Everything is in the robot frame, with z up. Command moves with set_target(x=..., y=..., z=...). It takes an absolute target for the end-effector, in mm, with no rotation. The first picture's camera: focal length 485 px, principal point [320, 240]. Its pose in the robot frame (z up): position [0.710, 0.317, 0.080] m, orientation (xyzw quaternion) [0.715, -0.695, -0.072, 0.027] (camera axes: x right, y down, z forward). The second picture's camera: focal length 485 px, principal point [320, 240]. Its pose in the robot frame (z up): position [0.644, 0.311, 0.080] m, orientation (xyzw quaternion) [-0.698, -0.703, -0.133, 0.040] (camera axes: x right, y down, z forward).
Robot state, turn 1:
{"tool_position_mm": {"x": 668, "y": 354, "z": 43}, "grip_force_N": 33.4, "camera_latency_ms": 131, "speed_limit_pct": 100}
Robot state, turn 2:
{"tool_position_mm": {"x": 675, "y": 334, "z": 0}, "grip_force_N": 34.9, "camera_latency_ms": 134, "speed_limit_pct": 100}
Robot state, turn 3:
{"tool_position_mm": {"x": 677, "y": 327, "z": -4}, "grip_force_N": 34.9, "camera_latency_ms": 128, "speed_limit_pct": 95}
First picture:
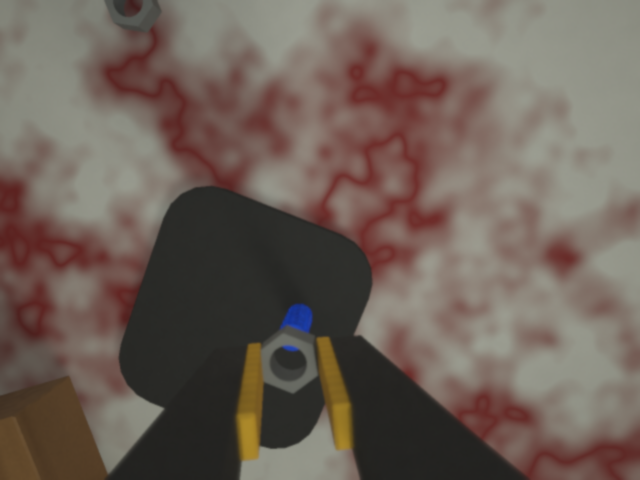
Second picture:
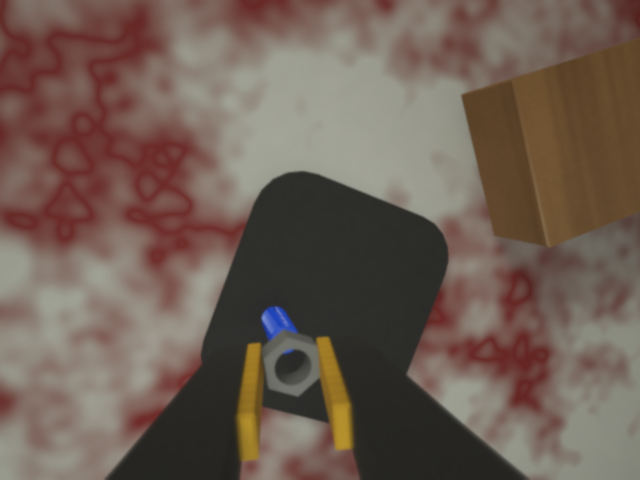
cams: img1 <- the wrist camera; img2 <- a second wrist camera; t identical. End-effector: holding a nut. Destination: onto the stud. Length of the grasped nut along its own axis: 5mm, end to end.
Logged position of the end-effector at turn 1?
{"x": 668, "y": 354, "z": 43}
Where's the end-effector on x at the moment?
677
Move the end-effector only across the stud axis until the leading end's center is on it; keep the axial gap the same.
set_target(x=677, y=328, z=-4)
